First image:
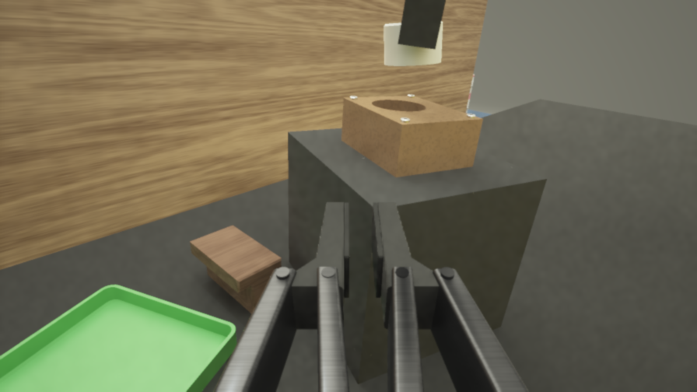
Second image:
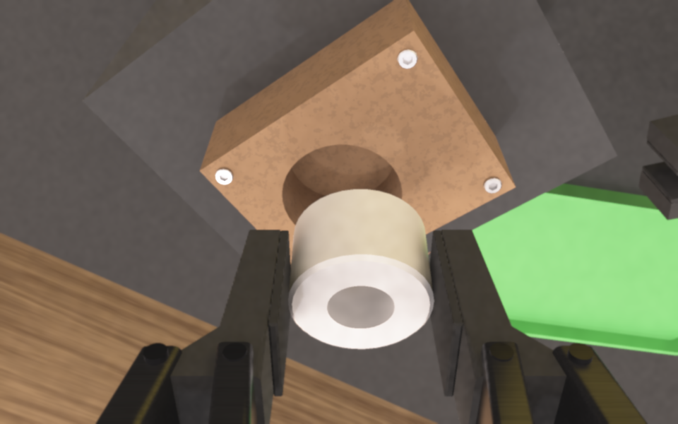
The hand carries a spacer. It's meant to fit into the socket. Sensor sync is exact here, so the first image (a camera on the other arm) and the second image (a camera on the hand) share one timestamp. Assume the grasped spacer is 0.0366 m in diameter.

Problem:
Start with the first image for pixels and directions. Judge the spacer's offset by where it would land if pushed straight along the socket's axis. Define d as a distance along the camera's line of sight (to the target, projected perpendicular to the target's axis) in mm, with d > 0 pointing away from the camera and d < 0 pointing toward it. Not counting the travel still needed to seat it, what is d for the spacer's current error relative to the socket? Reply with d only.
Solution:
-5
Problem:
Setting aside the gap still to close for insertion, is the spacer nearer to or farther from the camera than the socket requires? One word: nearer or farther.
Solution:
nearer
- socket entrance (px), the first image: (398, 105)
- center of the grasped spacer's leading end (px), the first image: (412, 63)
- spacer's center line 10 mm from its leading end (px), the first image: (412, 46)
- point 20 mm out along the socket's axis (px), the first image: (402, 75)
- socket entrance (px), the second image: (342, 196)
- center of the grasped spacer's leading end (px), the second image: (359, 239)
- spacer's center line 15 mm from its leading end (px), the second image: (360, 280)
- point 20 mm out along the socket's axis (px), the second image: (342, 235)
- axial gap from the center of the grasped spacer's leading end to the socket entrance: 29 mm
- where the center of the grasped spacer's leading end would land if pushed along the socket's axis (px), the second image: (357, 182)
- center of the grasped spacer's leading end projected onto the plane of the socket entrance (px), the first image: (406, 107)
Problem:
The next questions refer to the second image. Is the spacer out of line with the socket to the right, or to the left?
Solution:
right
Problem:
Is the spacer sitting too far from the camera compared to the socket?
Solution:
No
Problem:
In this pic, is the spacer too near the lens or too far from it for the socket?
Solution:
Too near
